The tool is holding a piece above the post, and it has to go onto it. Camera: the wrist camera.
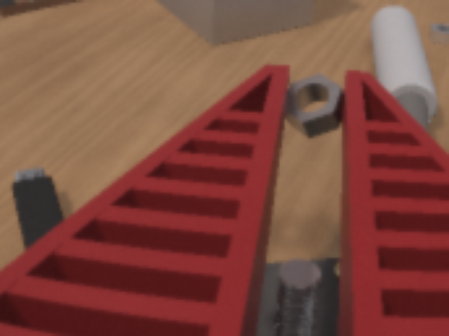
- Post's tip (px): (299, 272)
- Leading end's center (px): (318, 115)
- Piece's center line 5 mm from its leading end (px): (311, 97)
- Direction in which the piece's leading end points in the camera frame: [0.24, 0.68, 0.69]
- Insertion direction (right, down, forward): [-0.08, 0.90, 0.42]
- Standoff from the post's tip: 4.2 mm
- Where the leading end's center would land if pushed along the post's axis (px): (316, 134)

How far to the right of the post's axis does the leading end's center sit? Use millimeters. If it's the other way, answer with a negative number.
0.5

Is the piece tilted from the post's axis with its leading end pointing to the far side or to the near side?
Far side

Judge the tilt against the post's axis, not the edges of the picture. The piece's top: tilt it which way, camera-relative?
Away from the camera.

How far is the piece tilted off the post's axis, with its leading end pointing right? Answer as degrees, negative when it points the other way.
17

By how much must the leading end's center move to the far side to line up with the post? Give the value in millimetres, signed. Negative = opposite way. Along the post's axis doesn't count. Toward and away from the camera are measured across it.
-36.0

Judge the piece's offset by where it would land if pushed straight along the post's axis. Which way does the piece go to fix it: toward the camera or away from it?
Toward the camera, 36.0 mm.
